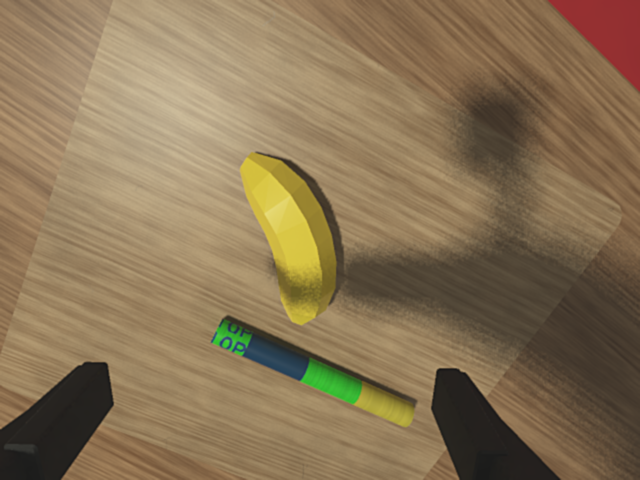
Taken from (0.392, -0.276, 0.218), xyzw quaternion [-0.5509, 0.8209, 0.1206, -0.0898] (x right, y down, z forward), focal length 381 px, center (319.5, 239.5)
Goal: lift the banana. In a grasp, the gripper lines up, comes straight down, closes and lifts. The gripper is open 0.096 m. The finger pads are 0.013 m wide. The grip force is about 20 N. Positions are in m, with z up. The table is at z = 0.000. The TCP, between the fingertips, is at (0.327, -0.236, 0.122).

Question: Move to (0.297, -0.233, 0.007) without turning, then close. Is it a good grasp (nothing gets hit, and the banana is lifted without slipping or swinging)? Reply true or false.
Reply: true

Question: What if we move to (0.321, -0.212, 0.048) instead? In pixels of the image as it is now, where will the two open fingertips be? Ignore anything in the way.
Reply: (151, 309) and (345, 313)

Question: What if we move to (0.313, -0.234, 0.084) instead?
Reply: (173, 350) and (410, 355)

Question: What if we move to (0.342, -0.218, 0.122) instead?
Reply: (30, 363) and (360, 369)

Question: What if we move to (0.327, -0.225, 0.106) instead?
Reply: (107, 363) and (388, 368)

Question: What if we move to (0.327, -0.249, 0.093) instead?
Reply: (183, 319) and (443, 325)

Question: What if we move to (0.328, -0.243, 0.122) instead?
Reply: (128, 372) and (452, 378)

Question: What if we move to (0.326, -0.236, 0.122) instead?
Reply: (113, 385) and (433, 390)
